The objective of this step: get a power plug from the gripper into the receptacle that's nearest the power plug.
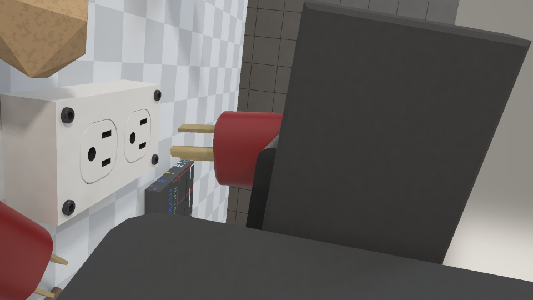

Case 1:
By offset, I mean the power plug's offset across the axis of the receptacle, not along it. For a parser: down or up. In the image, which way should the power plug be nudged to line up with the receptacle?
down
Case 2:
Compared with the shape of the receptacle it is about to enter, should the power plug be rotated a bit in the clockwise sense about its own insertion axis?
Yes
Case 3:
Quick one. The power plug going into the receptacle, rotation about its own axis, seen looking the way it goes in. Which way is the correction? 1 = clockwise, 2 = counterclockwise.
1
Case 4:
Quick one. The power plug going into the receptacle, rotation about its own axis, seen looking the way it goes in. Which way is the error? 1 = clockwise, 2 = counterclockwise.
2
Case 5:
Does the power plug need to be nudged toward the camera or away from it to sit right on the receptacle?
Toward it
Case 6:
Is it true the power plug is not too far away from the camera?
No
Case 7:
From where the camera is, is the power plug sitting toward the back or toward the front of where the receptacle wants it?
back
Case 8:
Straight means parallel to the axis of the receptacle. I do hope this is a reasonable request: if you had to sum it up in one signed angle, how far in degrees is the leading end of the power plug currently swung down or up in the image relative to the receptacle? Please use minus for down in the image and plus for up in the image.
-6°
